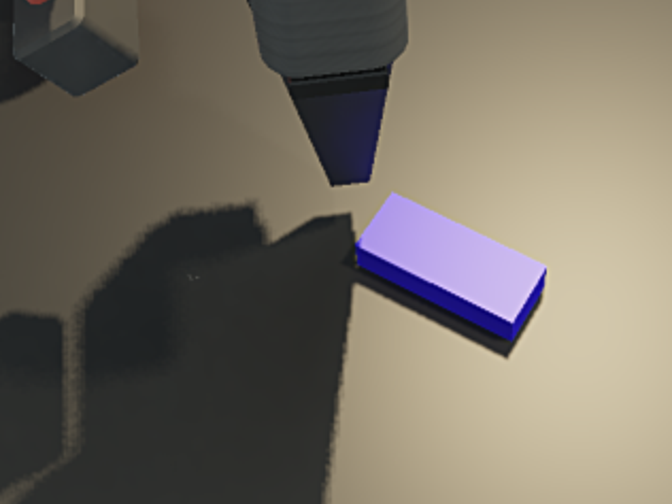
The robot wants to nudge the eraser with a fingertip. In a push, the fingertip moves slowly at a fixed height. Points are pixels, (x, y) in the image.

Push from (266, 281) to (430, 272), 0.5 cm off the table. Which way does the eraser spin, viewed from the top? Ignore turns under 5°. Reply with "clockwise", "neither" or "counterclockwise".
clockwise
